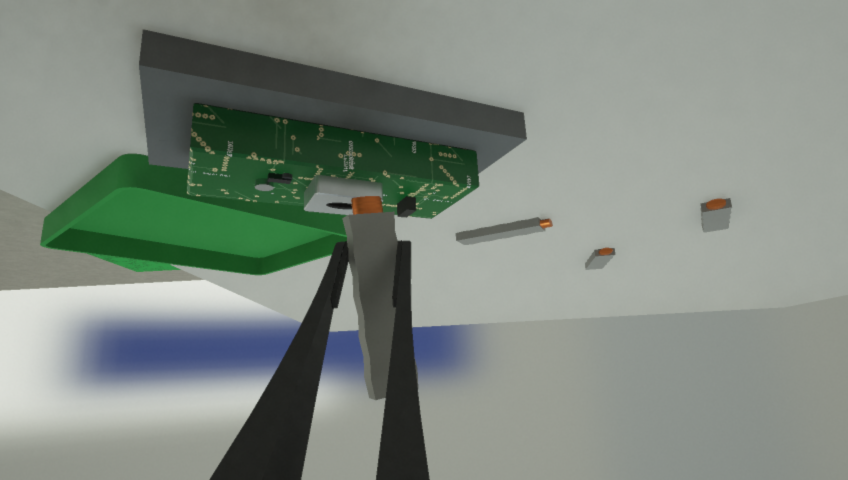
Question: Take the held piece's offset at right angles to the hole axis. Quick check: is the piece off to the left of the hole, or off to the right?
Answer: It's off to the right.
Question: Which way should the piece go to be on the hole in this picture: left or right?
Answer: left
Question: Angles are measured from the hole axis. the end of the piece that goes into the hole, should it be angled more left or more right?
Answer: right
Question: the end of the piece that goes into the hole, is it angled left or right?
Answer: left
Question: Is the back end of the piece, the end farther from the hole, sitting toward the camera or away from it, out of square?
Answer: Away from it
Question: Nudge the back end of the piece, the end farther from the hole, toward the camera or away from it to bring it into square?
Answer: Toward the camera
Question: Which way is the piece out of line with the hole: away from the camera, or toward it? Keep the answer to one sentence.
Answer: It is out of line toward the camera.
